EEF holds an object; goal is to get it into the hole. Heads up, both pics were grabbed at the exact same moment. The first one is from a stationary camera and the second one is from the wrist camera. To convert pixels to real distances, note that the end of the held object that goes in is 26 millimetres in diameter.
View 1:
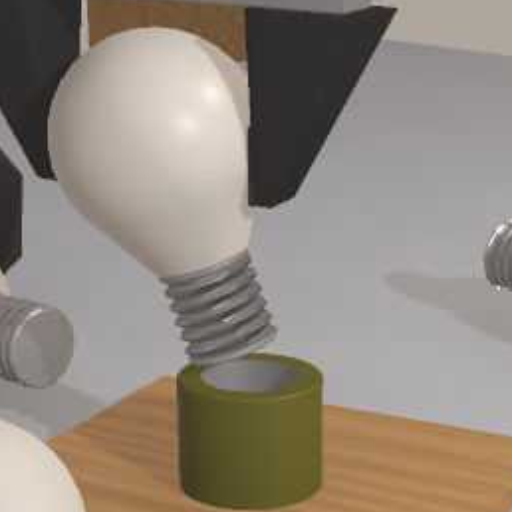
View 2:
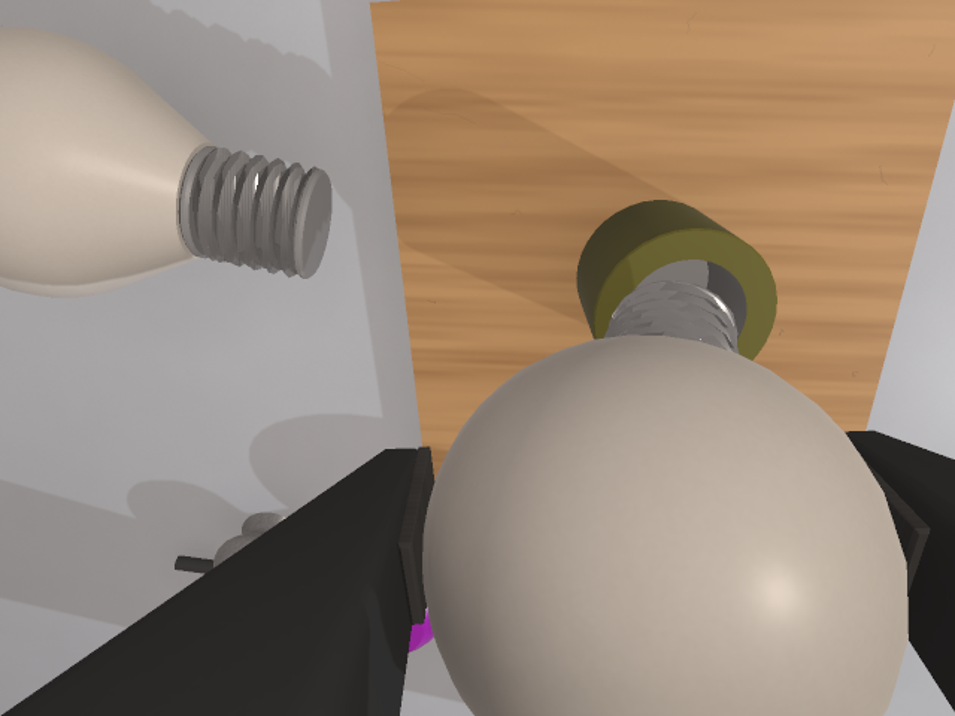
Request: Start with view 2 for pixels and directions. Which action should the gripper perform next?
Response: Tilt the object's back end 17° right and 7° up in the image, pivoting on its leading end. Move the object 4.8 mm right and 0.5 mm up in the image. Then slide it straight in.
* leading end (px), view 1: x=233, y=348
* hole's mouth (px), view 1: x=250, y=375
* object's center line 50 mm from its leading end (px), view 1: x=170, y=173
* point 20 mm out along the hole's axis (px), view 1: x=249, y=304
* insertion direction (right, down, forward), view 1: [-0.04, 0.92, 0.39]
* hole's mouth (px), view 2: x=684, y=318
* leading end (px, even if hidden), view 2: x=670, y=333
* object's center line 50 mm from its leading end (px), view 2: x=646, y=502
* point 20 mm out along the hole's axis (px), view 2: x=714, y=357
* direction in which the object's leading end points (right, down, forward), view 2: [0.33, -0.52, 0.79]
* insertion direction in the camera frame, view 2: [0.03, -0.43, 0.90]
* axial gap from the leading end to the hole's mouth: 7.1 mm
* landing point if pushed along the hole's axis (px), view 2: x=661, y=320
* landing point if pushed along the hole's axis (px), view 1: x=234, y=372
